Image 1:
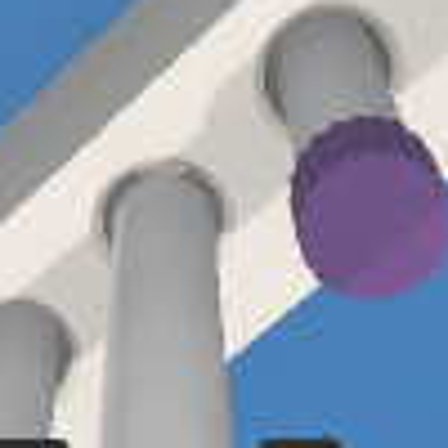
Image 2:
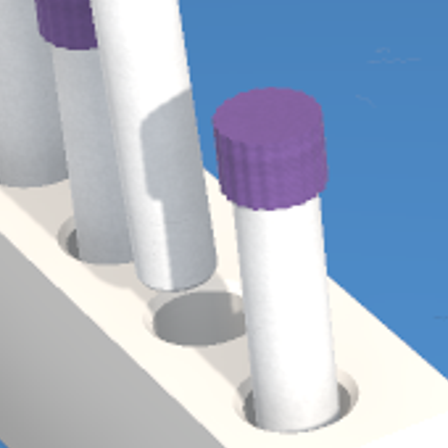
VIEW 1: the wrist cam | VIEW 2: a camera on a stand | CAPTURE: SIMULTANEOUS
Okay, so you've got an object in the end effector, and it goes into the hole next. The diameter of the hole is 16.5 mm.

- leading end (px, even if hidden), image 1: [164, 221]
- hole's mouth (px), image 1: [163, 225]
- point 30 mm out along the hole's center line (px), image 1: [165, 323]
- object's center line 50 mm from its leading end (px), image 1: [164, 392]
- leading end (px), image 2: [177, 271]
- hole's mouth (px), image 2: [203, 312]
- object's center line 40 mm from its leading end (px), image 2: [142, 49]
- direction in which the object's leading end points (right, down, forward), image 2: [0.09, 0.79, 0.60]
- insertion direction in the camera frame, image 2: [0.06, 0.79, 0.60]
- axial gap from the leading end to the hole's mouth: 7.2 mm
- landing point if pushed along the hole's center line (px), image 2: [182, 310]
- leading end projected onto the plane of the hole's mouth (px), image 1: [163, 201]
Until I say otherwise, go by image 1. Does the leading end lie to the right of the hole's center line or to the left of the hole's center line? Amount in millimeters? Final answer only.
right, 0.2 mm
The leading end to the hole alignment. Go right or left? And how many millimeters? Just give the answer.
left, 0.2 mm
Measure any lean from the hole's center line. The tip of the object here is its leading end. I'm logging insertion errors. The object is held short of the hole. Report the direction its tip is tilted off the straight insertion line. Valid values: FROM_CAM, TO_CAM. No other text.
FROM_CAM
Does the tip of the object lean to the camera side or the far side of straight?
It leans to the far side, by 2°.
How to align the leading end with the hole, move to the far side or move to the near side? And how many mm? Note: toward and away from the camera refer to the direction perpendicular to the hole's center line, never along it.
far side, 3.5 mm
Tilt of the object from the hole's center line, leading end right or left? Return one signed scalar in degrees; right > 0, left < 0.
0
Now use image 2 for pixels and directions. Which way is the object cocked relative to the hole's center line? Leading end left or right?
right
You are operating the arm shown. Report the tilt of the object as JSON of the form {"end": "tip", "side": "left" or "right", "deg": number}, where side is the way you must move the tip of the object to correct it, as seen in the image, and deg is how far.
{"end": "tip", "side": "left", "deg": 2}
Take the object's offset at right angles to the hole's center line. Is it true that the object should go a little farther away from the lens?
No
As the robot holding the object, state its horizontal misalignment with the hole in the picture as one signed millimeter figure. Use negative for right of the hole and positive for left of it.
+3.3 mm
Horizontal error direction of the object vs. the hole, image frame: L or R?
L
